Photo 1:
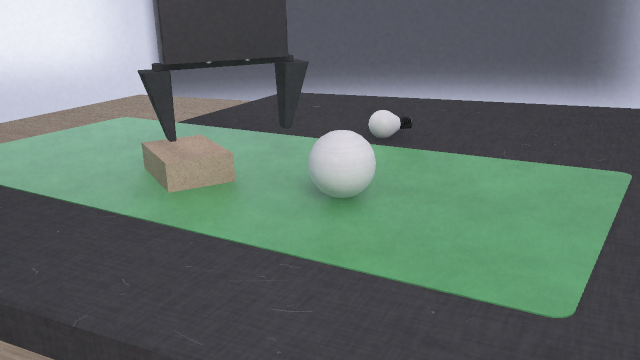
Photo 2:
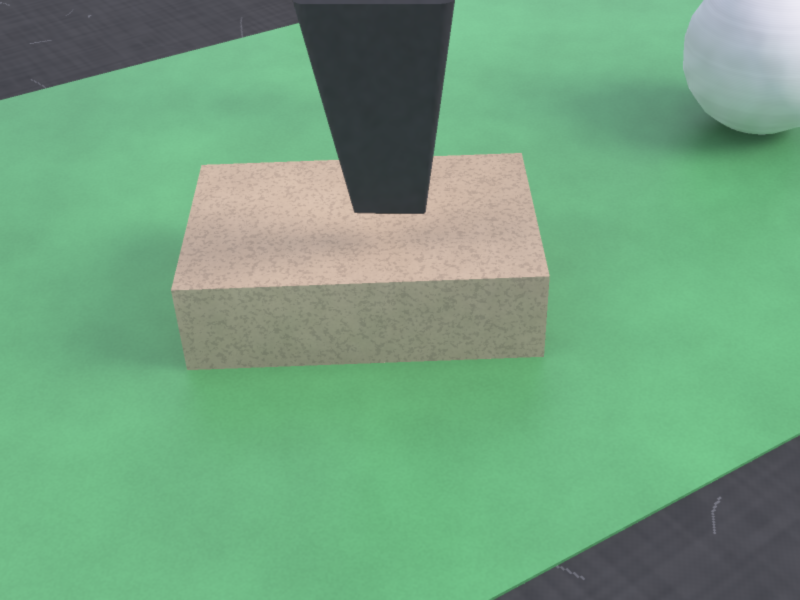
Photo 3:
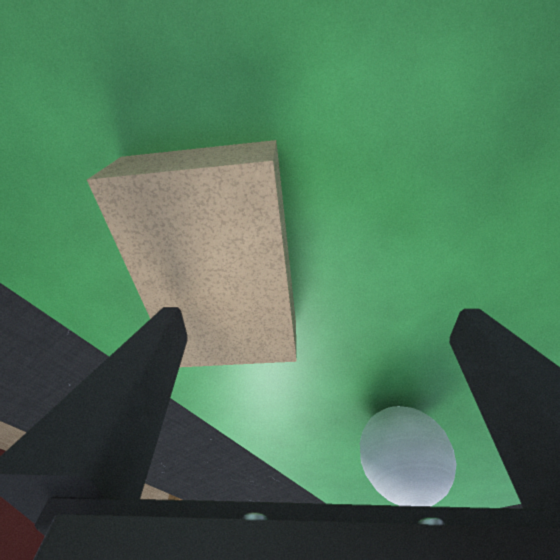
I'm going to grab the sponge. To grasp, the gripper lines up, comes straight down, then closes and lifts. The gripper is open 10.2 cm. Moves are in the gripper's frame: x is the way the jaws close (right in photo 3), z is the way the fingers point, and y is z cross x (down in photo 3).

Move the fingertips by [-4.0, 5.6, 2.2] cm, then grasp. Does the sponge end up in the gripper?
No.

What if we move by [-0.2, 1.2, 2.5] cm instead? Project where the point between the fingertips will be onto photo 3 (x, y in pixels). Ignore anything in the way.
[309, 304]
